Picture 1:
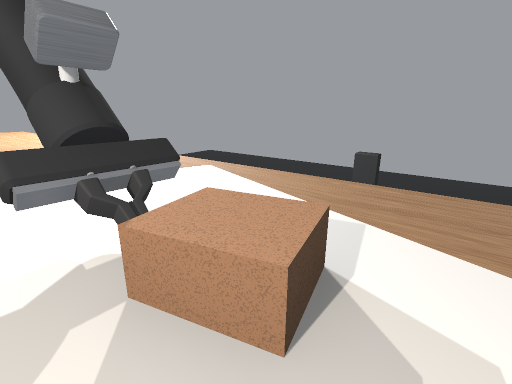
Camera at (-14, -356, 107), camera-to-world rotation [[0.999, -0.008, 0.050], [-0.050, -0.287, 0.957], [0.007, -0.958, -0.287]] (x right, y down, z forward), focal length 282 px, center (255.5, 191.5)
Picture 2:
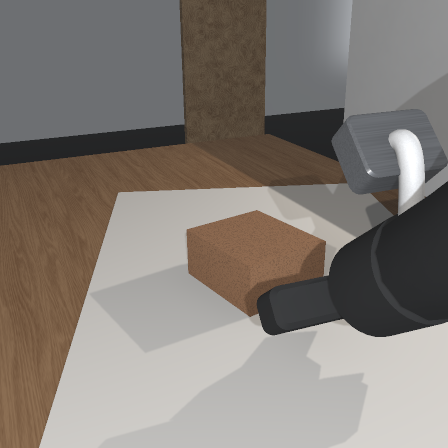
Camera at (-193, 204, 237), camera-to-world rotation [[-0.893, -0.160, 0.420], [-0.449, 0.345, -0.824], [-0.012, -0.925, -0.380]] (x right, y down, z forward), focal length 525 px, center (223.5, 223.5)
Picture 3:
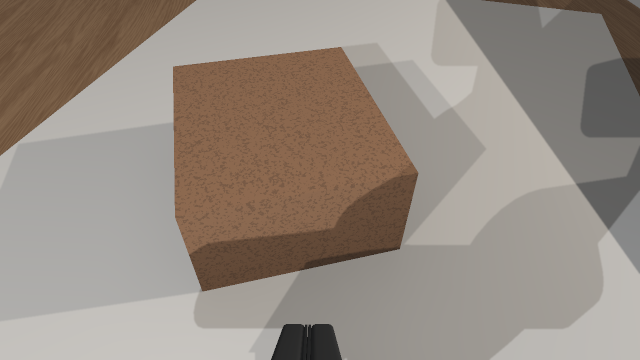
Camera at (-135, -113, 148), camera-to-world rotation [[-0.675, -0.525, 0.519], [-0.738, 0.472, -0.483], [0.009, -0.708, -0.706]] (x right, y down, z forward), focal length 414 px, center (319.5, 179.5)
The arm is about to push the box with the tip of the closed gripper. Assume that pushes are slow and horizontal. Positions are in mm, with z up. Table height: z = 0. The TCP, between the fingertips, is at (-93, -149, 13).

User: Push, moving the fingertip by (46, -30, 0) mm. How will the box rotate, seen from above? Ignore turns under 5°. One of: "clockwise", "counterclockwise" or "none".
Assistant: none
